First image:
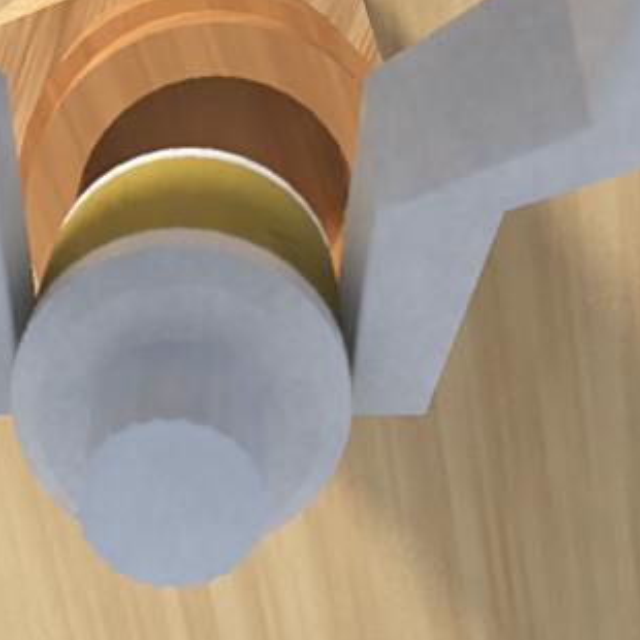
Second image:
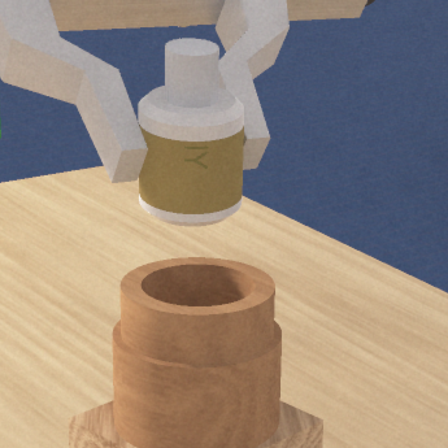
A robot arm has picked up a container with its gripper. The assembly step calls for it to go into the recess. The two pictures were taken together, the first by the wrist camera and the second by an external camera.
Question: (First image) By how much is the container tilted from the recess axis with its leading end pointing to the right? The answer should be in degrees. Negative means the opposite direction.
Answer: 2.2
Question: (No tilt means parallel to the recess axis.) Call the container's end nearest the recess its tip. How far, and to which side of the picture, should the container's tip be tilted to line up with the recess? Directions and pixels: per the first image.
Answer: 2.2° to the left
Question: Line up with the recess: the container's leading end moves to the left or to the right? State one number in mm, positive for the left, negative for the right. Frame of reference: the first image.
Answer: -2
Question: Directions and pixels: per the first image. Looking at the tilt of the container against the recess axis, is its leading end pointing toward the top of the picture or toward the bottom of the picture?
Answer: up
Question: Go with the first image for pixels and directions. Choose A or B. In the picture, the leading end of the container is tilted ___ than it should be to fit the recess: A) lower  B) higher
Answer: B
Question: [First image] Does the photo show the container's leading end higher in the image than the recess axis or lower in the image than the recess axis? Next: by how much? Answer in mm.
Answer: lower, 1 mm
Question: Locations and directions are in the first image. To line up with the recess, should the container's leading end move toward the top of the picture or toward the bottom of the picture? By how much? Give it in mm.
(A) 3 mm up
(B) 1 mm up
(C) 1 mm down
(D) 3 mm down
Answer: B
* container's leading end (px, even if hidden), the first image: (192, 279)
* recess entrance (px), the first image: (216, 219)
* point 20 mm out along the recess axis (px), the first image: (221, 270)
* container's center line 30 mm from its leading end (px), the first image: (177, 439)
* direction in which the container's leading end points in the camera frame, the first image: [0.04, -0.44, 0.90]
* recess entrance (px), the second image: (198, 284)
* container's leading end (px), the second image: (190, 208)
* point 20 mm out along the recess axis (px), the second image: (198, 205)
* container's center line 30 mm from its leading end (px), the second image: (191, 86)
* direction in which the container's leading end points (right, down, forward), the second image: [-0.10, 0.87, 0.48]
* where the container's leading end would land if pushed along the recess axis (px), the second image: (190, 287)
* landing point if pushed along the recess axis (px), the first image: (191, 227)
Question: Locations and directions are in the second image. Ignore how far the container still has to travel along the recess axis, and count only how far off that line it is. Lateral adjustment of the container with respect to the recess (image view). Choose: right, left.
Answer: Right
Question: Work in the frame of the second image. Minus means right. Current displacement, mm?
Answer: 2 mm
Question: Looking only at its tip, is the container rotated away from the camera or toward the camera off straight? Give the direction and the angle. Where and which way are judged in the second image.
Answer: Away from the camera, 6.3°
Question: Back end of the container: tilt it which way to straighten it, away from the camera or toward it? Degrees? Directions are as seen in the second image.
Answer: Away from the camera, 6.3°
